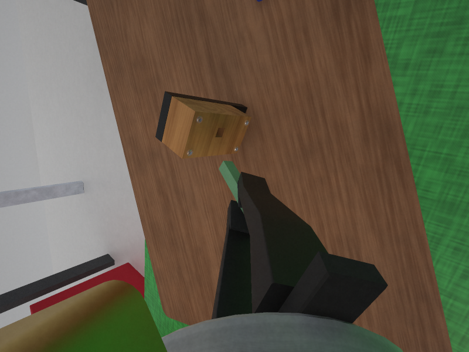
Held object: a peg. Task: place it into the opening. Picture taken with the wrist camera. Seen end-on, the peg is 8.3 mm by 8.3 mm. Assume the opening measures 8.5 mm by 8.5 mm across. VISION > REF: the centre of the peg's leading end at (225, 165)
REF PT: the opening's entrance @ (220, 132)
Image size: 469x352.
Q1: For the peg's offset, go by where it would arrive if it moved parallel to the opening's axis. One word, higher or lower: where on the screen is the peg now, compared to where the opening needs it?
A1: lower

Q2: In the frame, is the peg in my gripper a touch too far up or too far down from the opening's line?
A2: down

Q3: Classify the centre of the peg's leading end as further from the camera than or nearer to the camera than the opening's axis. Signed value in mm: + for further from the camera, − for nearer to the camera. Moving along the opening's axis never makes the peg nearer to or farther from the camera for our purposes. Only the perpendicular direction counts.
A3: -12.1

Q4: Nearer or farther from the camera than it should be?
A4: nearer

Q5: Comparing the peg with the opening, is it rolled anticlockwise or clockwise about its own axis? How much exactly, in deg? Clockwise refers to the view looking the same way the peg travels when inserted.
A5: Can't tell exactly from this view: probably between 21 deg clockwise and 18 deg anticlockwise. A closer look or another angle would help.

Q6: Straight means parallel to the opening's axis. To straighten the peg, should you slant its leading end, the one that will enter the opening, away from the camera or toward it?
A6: toward

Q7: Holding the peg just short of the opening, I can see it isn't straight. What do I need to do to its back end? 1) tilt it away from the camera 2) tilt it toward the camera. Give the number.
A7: 1

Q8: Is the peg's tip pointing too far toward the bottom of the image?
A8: No

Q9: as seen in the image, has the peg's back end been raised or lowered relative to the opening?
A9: it's been lowered.
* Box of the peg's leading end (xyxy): [218, 160, 232, 169]
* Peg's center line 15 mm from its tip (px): (234, 179)
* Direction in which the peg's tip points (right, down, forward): [-0.42, -0.73, 0.54]
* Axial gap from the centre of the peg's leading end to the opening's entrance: 30.1 mm
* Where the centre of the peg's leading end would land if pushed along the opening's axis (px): (200, 145)
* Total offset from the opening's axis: 22.2 mm
